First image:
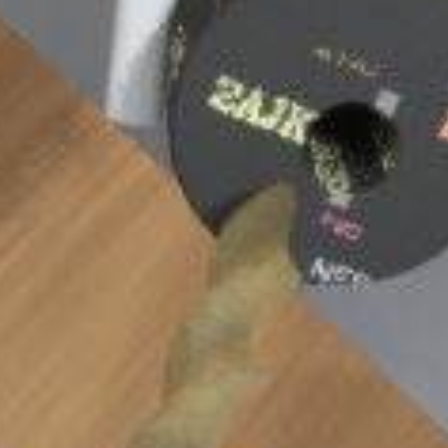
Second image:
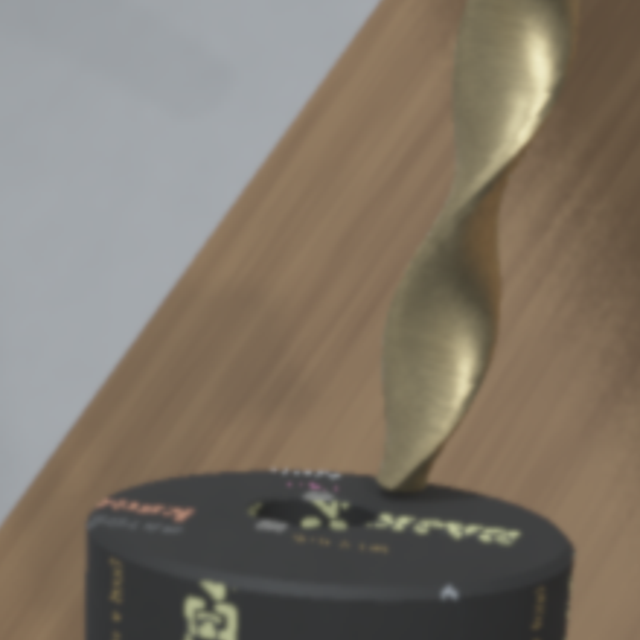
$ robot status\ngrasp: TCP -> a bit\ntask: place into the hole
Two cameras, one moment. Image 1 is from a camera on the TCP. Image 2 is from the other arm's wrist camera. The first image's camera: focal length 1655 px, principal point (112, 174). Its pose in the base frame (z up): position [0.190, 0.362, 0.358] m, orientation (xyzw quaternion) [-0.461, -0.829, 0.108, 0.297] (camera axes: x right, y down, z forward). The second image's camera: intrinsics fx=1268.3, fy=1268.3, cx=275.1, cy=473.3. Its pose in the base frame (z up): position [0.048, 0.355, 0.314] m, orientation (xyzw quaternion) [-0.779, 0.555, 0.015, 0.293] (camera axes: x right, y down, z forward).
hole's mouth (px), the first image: (350, 149)
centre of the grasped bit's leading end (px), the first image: (271, 222)
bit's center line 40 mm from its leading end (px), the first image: (211, 387)
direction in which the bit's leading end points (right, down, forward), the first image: [0.21, -0.32, 0.92]
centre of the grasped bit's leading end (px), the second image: (402, 480)
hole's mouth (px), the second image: (313, 510)
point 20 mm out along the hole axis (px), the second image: (328, 248)
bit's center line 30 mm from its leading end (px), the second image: (496, 118)
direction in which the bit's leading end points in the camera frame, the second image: [-0.23, 0.95, 0.21]
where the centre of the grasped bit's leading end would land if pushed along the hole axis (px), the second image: (401, 491)
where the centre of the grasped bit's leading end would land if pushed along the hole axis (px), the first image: (271, 218)

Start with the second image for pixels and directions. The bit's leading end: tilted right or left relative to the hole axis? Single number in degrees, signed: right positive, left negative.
-10

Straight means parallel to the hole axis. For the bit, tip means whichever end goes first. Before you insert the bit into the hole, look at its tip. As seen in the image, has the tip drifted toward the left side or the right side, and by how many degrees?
The left side, 10 degrees

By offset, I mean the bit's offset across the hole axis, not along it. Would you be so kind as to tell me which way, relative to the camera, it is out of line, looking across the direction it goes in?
Away from the camera

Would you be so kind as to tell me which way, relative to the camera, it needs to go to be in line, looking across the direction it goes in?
Toward the camera

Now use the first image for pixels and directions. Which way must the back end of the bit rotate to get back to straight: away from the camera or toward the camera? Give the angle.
Away from the camera, 3°

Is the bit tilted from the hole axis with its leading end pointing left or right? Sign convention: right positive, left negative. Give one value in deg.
+10
